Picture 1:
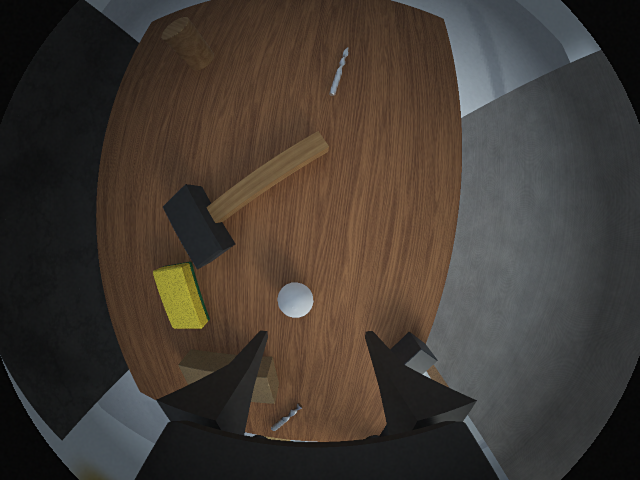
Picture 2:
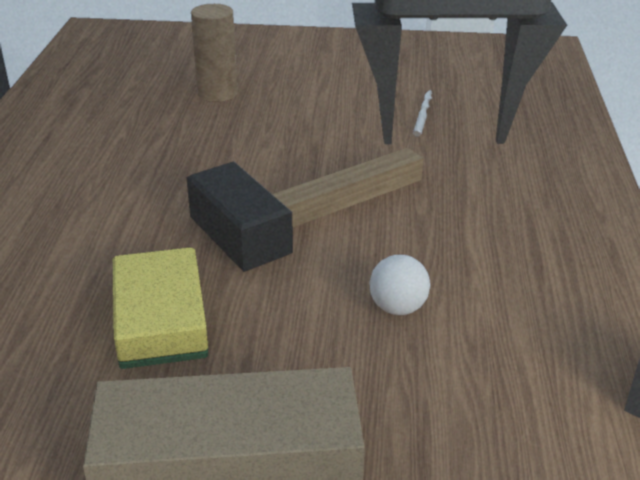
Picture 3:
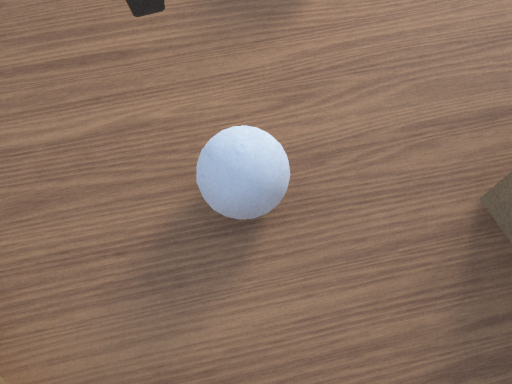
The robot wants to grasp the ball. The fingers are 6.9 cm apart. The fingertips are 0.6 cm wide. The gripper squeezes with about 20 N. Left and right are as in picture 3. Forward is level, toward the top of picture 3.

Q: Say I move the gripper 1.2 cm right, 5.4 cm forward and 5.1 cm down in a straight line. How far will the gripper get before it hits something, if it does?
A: All the way
